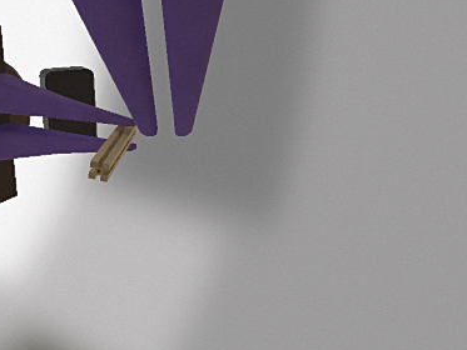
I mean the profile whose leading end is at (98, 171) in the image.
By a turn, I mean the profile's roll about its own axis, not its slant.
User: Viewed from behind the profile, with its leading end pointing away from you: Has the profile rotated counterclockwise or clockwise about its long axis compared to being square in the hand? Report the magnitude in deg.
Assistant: 12° counterclockwise
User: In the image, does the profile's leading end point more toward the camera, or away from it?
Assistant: Toward
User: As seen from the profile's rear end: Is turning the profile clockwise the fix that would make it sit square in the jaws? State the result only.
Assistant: Yes
